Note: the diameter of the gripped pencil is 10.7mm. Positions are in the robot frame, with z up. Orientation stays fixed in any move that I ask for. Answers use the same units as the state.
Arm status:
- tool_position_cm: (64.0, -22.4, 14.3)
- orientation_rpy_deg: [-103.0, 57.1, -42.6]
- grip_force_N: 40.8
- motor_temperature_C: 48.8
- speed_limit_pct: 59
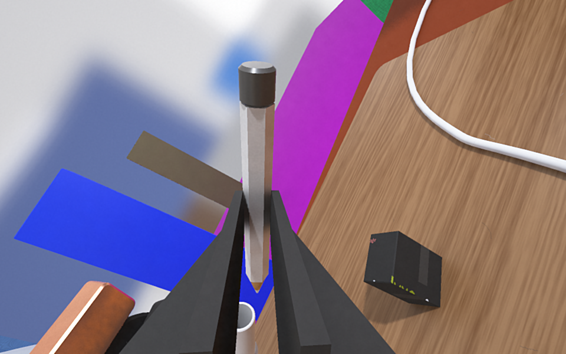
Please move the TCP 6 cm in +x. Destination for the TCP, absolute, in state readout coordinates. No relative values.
(70.0, -22.4, 14.3)
